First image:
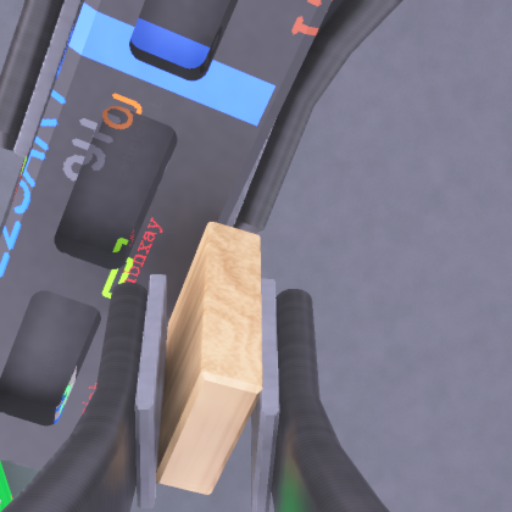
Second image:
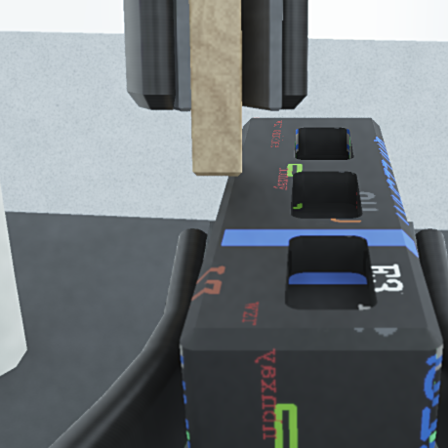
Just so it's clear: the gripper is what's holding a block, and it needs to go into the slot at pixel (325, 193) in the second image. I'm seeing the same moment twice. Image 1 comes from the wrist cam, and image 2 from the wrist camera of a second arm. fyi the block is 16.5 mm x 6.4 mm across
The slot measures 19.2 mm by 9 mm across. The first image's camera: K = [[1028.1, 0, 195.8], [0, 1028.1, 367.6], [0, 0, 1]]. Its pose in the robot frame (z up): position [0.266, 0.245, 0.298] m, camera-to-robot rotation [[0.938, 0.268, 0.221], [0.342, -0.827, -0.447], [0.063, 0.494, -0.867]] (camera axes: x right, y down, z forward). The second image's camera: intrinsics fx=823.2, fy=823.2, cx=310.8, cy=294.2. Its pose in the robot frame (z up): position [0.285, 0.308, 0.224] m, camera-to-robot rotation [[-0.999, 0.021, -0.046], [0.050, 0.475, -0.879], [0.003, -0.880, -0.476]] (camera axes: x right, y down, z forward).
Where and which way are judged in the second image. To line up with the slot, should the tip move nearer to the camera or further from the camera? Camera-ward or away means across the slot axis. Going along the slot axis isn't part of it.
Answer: nearer
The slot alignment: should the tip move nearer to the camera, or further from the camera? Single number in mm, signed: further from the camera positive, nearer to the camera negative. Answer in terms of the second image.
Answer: -6.4
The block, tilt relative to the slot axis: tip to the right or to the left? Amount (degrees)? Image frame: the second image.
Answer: 1° left
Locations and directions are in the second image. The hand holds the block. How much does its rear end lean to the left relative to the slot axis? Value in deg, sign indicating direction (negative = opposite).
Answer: -1
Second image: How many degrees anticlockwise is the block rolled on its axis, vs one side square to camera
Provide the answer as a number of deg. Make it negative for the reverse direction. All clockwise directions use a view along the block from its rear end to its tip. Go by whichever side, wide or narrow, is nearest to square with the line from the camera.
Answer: -1
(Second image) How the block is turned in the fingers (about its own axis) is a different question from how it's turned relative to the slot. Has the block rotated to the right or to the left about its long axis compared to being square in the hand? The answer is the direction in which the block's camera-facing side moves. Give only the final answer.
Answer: left
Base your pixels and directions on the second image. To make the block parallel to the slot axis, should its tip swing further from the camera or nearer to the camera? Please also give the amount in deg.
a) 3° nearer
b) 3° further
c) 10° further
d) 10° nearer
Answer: c
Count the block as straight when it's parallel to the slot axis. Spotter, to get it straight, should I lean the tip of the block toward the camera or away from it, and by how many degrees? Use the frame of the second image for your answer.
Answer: Away from the camera, 10°
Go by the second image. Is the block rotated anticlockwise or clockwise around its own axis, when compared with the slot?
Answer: anticlockwise
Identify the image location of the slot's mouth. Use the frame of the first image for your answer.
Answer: (114, 191)
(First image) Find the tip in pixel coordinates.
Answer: (212, 280)
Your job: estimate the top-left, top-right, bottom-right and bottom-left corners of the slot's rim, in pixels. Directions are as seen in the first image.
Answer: (106, 100), (182, 130), (121, 273), (49, 248)
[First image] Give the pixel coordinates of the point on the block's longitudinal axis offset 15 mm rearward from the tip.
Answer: (209, 362)
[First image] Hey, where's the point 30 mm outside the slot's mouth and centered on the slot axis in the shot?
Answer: (108, 319)
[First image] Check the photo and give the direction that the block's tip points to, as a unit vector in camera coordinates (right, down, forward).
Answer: [0.04, -0.66, 0.75]
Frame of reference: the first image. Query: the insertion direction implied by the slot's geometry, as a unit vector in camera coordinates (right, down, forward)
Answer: [-0.05, -0.53, 0.85]
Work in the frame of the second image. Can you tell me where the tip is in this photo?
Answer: (218, 168)
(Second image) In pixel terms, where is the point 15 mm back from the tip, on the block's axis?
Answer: (216, 55)
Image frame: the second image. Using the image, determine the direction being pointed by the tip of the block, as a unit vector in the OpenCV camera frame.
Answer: [-0.02, 0.96, 0.27]
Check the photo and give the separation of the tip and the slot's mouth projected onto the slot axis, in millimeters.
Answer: 1.6
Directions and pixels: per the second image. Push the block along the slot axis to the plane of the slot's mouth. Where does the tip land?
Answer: (218, 179)
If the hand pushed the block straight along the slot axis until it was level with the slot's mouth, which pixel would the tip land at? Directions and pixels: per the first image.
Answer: (211, 274)
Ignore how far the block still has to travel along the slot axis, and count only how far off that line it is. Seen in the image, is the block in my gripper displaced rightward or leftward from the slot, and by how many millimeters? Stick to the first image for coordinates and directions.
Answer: Rightward, 11.0 mm
